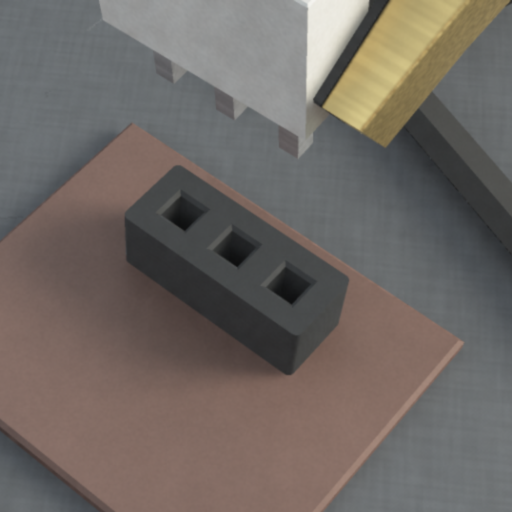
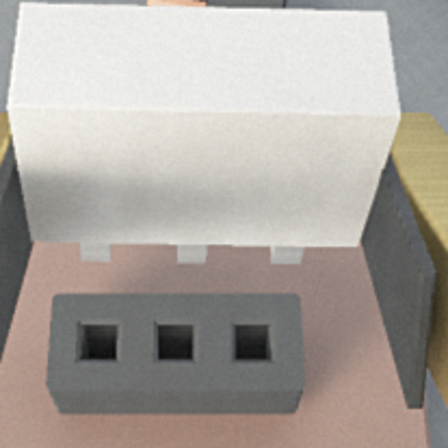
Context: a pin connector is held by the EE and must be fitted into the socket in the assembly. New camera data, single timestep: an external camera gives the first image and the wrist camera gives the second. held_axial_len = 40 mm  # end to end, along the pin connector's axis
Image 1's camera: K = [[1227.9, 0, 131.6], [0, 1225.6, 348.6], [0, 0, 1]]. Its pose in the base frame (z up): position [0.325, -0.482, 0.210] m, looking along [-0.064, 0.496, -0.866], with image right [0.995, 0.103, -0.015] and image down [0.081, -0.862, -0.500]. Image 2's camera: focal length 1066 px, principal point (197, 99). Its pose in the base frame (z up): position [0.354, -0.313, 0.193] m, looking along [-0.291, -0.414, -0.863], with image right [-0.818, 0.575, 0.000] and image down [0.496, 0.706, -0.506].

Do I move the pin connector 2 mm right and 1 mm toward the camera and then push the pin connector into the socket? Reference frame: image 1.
No. Swing the pin connector's tail end 5 degrees right and 4 degrees away from the camera, pivoting on its bottom. Then make that move, and guide it straight in.

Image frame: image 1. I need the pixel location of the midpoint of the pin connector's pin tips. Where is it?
(232, 107)

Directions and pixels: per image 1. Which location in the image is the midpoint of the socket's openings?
(234, 246)

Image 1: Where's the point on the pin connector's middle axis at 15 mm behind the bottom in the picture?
(228, 41)

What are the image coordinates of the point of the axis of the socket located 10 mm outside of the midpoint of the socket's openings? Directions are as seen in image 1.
(238, 212)

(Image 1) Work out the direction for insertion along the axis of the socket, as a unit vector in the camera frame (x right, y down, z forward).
[0.02, 0.50, 0.87]

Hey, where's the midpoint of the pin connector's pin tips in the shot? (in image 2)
(191, 250)

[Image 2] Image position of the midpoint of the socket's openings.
(176, 341)

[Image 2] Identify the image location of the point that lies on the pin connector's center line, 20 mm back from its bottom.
(197, 164)

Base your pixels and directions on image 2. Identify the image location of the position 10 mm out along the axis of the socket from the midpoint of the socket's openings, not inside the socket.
(174, 320)

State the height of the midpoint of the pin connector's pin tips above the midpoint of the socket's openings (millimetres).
35

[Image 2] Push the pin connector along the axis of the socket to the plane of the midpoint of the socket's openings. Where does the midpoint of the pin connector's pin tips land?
(192, 337)

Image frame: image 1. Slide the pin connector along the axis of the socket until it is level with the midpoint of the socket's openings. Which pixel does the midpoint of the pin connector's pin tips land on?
(221, 240)
